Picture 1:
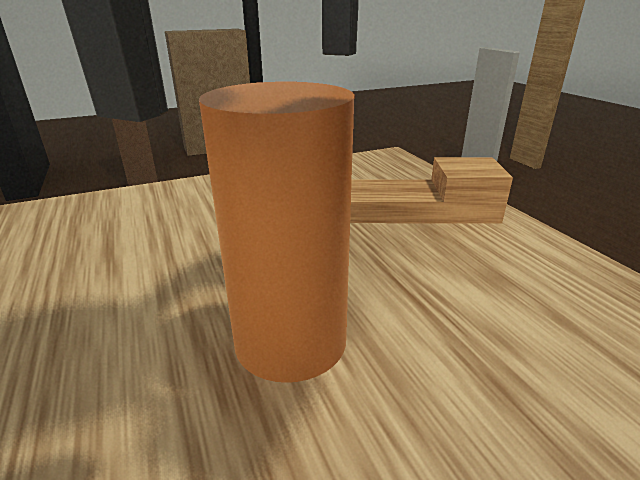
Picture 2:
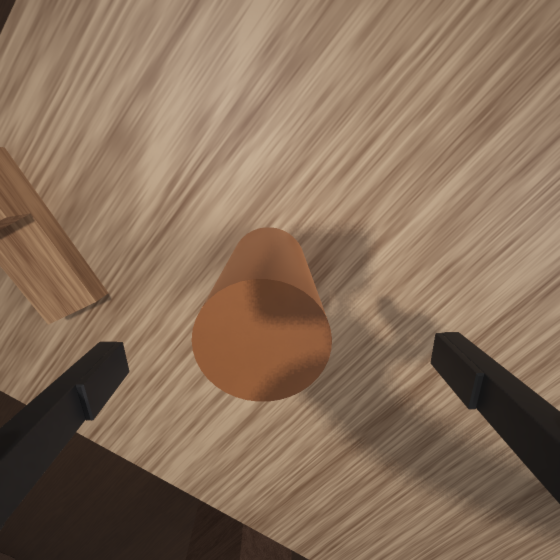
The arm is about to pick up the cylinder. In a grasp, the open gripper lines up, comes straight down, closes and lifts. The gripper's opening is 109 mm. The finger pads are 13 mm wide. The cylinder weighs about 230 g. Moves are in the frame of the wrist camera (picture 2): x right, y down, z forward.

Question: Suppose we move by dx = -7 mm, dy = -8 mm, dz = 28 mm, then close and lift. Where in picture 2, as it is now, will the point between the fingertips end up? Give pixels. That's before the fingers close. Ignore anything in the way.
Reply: (263, 320)

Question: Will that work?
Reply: Yes

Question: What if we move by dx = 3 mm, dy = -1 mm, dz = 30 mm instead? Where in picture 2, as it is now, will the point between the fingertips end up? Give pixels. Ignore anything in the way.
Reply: (286, 334)

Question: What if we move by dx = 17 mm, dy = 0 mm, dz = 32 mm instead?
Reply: (316, 335)

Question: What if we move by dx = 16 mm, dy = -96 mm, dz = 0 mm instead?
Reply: (326, 84)

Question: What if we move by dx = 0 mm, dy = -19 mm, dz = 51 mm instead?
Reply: (280, 292)

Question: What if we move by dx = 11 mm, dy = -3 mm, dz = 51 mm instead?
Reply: (300, 323)

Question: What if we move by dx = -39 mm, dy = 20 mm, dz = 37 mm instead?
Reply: (199, 376)

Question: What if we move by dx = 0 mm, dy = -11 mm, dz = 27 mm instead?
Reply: (280, 313)

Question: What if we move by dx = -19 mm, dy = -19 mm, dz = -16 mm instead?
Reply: (216, 302)
